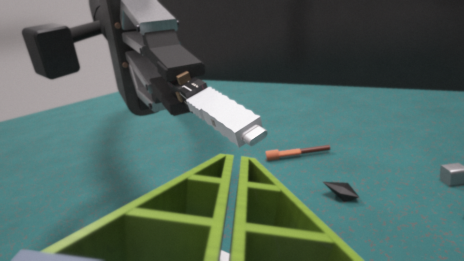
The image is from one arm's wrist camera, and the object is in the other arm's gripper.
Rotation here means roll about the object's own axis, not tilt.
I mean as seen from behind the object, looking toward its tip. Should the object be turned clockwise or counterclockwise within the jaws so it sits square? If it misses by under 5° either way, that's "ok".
counterclockwise
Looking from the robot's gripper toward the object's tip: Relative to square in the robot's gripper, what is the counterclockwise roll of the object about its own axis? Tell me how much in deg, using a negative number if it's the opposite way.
-15
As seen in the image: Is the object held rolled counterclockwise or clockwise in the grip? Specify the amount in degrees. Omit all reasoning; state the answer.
counterclockwise, 15°
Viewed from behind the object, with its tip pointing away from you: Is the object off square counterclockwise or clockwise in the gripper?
clockwise
